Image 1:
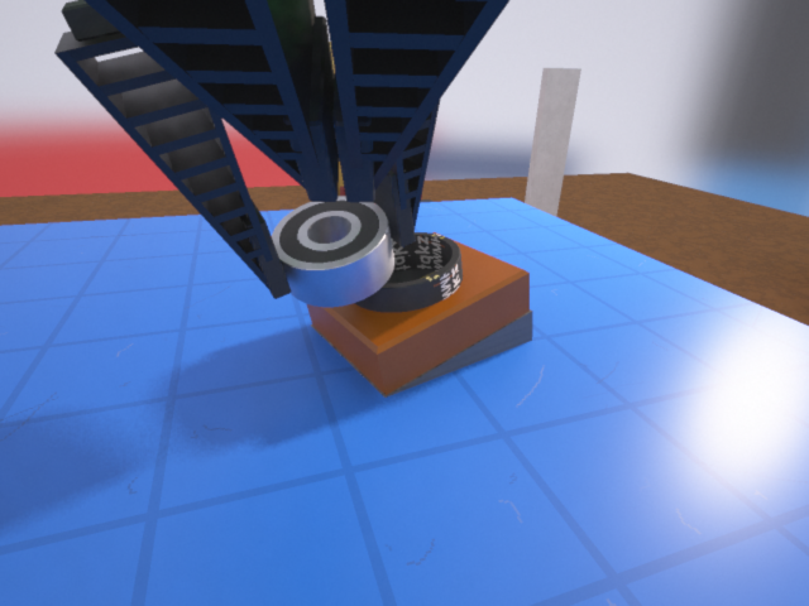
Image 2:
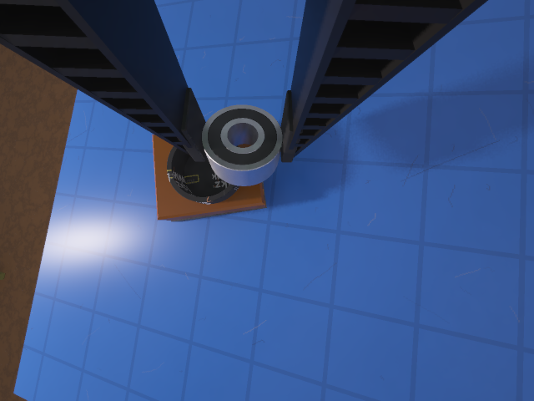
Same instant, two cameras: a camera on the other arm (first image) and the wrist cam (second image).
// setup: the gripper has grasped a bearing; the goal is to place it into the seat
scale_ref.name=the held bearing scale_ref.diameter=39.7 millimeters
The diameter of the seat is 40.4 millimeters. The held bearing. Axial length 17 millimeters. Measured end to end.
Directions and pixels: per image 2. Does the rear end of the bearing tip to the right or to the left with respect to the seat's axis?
Right
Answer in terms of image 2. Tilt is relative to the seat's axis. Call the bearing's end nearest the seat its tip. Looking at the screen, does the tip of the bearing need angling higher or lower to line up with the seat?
Higher
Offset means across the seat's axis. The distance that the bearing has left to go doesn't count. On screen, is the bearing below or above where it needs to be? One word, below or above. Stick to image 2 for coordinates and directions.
above
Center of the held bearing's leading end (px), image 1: (339, 266)
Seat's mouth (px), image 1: (400, 257)
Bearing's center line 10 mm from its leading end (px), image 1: (333, 245)
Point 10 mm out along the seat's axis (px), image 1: (396, 233)
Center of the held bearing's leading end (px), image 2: (244, 154)
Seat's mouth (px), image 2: (204, 164)
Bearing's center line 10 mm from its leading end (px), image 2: (243, 143)
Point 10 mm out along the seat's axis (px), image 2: (197, 158)
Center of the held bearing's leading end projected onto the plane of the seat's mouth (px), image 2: (246, 158)
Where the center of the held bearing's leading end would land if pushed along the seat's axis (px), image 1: (343, 282)
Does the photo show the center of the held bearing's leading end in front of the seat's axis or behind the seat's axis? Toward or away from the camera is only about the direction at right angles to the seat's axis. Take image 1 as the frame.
In front
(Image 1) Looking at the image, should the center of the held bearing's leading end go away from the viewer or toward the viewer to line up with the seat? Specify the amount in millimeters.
Away, 11 mm
